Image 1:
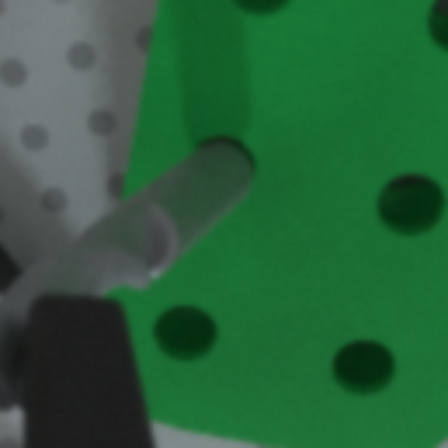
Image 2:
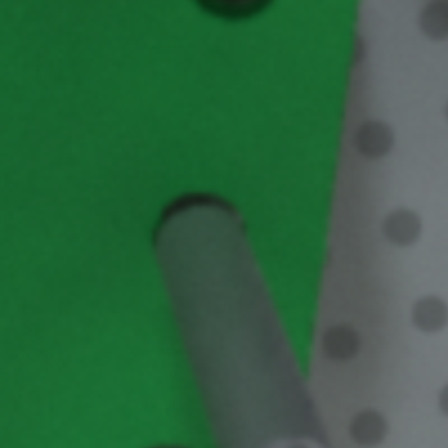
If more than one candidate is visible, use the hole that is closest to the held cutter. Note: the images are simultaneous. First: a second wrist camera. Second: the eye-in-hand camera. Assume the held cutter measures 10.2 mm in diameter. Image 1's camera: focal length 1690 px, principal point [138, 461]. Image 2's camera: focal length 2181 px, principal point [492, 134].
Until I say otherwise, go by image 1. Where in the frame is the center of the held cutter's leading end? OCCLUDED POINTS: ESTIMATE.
[220, 174]

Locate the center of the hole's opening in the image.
[221, 168]

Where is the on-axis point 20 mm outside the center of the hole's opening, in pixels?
[215, 224]

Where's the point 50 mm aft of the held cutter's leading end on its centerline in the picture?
[138, 240]

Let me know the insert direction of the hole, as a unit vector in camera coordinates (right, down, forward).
[0.08, -0.56, 0.83]

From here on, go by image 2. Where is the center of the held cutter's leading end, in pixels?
[199, 242]

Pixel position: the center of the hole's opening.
[199, 237]

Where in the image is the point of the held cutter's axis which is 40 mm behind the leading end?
[267, 430]

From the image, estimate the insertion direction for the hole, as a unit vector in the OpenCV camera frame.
[-0.11, -0.19, 0.98]

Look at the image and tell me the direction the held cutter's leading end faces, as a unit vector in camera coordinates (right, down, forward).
[-0.28, -0.41, 0.87]

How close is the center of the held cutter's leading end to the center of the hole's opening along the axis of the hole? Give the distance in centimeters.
0.25 cm

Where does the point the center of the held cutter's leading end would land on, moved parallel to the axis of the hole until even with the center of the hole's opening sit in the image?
[199, 237]

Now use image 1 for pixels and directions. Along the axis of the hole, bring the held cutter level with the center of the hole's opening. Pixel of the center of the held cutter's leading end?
[221, 168]

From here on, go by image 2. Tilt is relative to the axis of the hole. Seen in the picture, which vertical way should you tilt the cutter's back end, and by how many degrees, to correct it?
Up, 14°

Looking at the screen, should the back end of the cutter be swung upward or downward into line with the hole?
upward

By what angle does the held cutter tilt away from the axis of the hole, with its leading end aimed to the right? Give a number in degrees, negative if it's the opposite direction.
-10

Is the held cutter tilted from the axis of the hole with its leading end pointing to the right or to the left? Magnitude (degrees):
Left, 10°
